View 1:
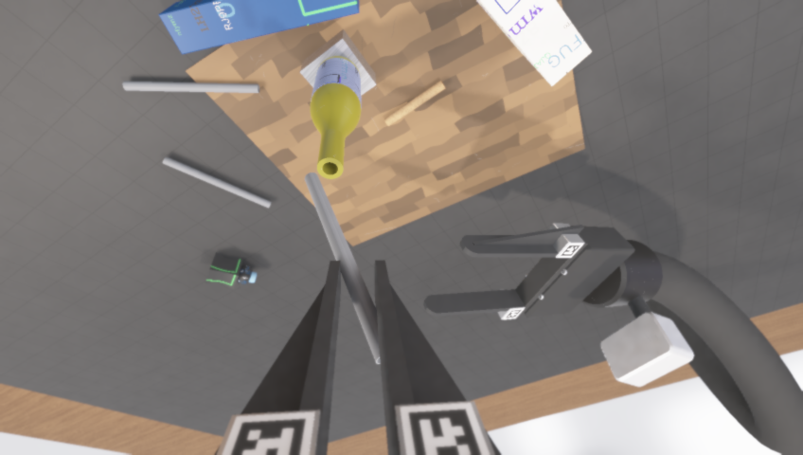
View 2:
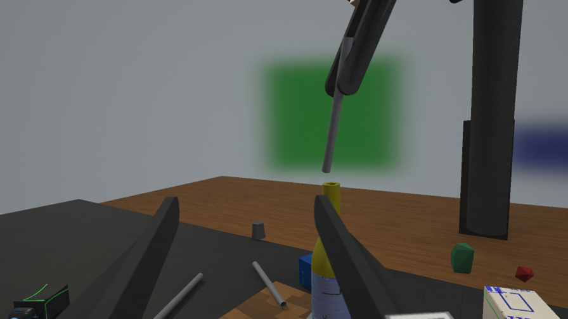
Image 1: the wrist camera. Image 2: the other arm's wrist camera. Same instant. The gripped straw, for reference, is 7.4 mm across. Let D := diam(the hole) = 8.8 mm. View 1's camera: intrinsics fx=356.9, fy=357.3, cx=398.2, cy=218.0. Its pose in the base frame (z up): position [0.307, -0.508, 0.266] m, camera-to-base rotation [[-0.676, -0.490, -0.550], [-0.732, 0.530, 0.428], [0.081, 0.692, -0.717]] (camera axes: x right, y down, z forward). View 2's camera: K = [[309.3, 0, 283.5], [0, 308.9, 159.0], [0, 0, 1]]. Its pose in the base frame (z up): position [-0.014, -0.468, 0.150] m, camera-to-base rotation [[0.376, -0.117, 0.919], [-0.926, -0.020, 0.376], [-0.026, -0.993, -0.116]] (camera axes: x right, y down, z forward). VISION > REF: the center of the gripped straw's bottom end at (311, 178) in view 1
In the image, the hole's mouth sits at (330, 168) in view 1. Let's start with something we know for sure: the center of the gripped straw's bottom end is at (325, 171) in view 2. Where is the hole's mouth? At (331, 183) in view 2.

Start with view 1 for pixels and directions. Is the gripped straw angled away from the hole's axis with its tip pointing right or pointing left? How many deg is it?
18 degrees left
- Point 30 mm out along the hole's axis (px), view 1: (326, 203)
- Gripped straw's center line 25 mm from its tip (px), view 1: (323, 207)
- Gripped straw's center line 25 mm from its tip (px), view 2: (330, 144)
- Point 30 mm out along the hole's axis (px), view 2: (330, 147)
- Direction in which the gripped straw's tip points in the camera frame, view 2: [-0.09, 0.91, 0.41]
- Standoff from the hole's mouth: 9 mm
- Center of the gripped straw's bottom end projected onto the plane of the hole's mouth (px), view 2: (326, 181)
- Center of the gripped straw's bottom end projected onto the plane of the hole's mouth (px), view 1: (313, 167)
